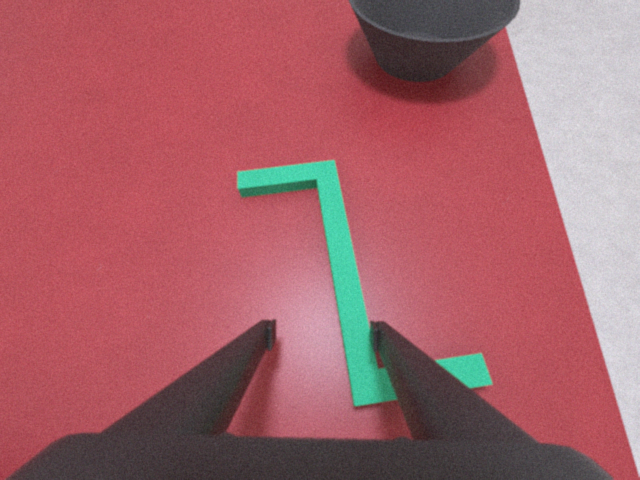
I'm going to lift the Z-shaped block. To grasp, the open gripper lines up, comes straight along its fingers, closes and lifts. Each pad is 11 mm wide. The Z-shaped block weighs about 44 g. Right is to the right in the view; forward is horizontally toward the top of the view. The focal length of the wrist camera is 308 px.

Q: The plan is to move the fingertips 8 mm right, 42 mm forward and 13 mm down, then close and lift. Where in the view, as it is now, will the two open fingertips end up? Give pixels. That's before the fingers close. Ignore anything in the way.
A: [297, 265] and [375, 266]

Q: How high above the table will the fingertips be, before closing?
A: 12 mm

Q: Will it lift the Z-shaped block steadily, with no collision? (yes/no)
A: yes

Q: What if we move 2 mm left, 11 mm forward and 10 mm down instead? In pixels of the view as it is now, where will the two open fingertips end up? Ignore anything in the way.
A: [277, 313] and [362, 314]

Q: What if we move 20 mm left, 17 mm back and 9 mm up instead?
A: [230, 362] and [332, 364]
